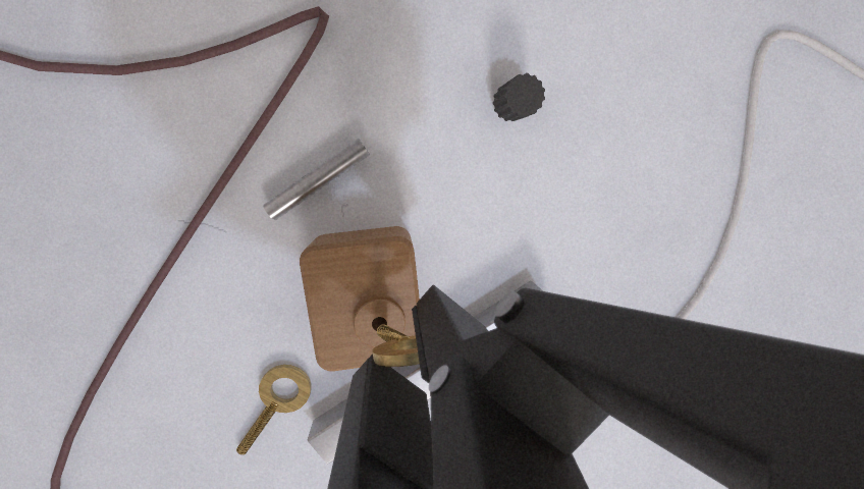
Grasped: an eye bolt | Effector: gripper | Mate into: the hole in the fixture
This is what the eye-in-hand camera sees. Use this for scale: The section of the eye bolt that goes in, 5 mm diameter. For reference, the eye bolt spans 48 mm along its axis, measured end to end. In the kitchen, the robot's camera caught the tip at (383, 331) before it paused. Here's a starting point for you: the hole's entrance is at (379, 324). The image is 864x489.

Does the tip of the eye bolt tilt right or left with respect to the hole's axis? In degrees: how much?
left, 13 degrees

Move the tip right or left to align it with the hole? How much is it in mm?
left, 1 mm

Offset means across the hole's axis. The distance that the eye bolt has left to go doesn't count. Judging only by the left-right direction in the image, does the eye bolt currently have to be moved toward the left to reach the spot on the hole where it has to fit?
Yes

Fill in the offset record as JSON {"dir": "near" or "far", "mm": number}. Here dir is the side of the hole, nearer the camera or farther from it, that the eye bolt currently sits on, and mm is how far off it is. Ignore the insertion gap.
{"dir": "far", "mm": 1}

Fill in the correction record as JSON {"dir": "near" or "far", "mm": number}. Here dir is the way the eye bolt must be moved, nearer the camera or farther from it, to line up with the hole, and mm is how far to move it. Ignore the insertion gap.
{"dir": "near", "mm": 1}

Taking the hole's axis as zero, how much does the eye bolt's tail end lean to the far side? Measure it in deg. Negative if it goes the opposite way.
-16
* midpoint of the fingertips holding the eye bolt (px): (419, 351)
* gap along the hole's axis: 4 mm
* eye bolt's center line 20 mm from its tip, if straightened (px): (382, 357)
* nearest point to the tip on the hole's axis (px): (379, 328)
